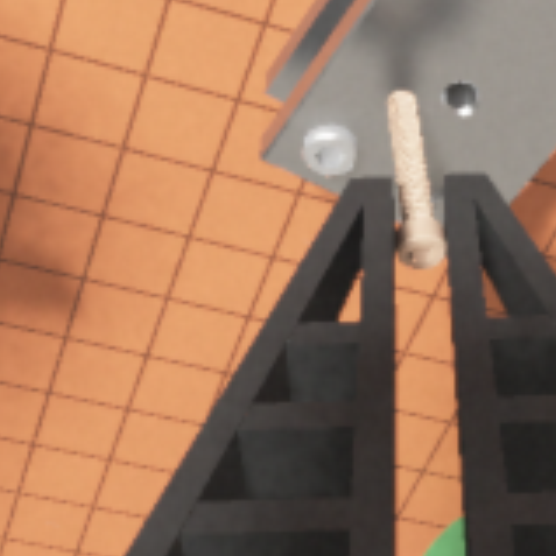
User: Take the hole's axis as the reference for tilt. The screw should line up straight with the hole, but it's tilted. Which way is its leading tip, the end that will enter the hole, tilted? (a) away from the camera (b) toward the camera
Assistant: b

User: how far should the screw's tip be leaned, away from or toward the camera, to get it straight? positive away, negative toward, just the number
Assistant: +7.8°

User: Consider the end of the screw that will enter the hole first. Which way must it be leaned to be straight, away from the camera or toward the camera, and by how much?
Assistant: Away from the camera, 7.8°

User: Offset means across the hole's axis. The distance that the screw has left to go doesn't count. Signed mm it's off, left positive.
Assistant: 6 mm

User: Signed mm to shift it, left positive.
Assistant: -6 mm

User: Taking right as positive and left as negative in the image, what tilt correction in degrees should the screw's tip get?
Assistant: 1.9°

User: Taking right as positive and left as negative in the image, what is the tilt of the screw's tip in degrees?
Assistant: -1.9°

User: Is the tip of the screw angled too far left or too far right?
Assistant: Too far left

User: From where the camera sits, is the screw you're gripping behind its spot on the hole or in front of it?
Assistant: In front

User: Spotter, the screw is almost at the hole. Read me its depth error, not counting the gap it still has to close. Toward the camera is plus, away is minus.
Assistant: +1 mm
